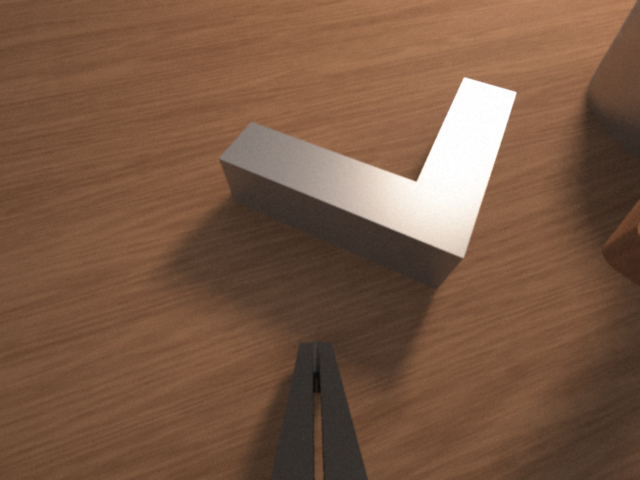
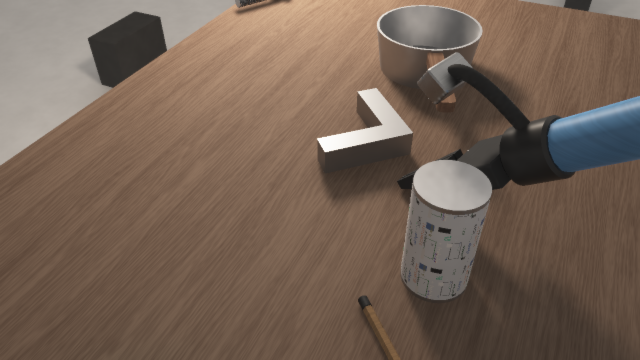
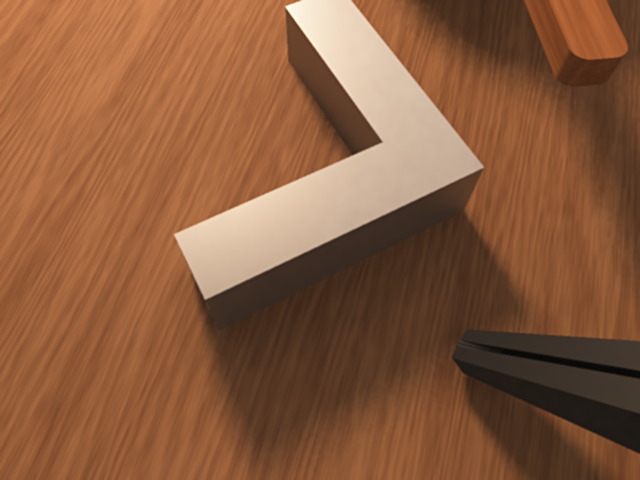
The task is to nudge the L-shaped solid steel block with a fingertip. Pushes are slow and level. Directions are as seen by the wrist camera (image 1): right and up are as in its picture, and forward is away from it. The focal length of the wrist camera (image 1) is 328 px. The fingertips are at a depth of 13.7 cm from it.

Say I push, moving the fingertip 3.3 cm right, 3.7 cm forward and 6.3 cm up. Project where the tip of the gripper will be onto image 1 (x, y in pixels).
[378, 208]

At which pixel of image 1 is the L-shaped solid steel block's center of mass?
[393, 182]

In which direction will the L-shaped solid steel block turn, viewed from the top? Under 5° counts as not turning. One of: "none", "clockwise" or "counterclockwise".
none
